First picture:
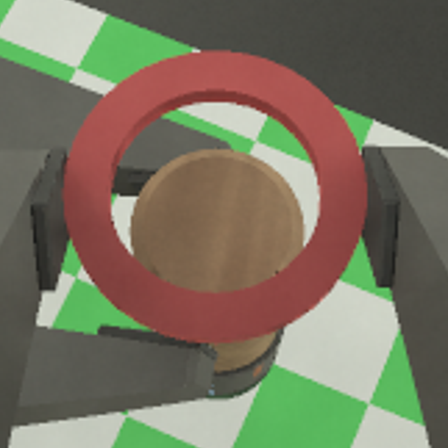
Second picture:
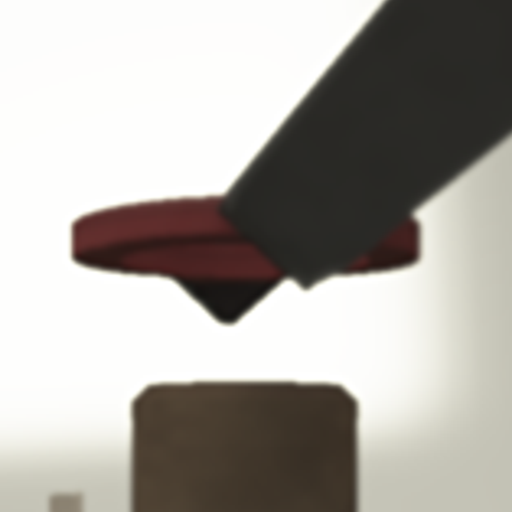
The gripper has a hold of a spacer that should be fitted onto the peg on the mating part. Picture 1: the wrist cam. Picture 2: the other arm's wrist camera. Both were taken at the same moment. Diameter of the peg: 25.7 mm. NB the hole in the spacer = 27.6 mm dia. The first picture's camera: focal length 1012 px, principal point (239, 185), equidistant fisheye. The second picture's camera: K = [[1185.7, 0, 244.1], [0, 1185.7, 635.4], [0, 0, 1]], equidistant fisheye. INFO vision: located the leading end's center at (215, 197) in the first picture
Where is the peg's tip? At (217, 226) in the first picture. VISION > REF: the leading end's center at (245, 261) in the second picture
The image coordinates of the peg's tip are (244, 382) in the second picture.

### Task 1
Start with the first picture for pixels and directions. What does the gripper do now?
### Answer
It's lined up and straight, so slide it straight on.
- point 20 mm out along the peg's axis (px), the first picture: (216, 182)
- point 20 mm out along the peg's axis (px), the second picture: (244, 206)
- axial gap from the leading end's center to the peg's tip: 14 mm
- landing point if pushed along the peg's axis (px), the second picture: (245, 382)
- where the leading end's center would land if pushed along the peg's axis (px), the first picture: (215, 226)
